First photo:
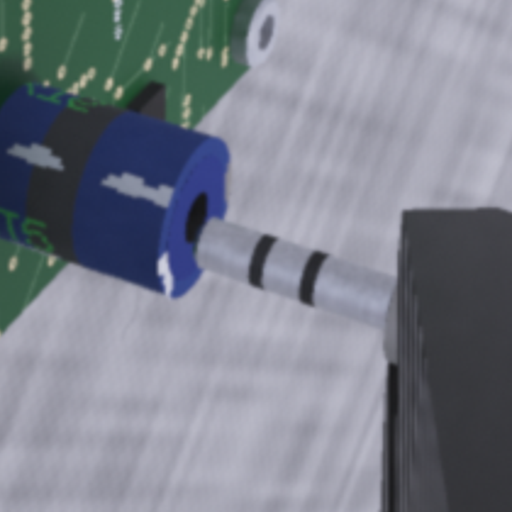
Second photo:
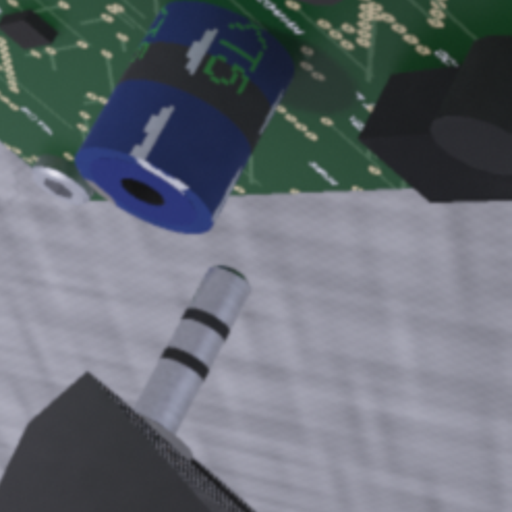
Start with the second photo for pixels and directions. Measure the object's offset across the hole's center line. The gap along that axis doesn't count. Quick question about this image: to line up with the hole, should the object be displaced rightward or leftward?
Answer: It should be displaced leftward.

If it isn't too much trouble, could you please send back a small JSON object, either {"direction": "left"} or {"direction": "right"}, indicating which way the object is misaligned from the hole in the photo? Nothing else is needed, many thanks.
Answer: {"direction": "right"}

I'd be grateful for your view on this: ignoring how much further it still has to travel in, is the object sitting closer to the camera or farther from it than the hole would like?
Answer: closer

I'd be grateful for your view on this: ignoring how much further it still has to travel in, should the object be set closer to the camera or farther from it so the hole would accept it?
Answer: farther
